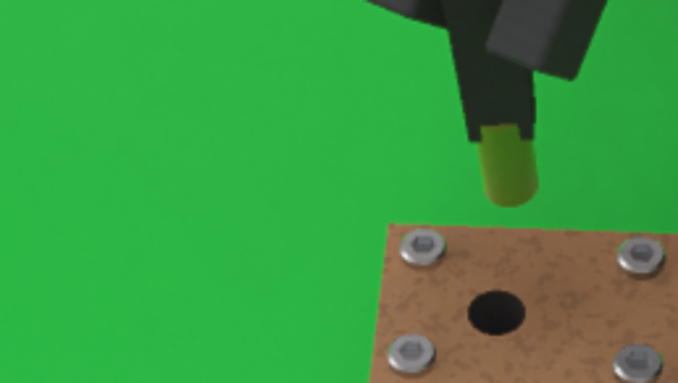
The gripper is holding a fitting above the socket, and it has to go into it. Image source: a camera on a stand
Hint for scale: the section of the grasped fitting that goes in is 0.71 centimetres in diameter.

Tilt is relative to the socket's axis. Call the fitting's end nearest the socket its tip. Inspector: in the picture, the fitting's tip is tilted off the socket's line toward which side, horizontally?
Right
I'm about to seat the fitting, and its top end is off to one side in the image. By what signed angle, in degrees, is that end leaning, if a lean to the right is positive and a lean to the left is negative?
-6.0°
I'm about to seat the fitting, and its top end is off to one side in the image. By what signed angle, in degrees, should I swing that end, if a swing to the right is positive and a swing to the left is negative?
6.0°
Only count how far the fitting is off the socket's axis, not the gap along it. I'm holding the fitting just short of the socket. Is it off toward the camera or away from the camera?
It's off away from the camera.
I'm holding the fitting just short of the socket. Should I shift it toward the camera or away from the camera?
I should shift it toward the camera.
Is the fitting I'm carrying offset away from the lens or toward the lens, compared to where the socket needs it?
It's offset away from the lens.
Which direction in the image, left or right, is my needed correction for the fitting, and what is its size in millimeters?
Left, 2 mm
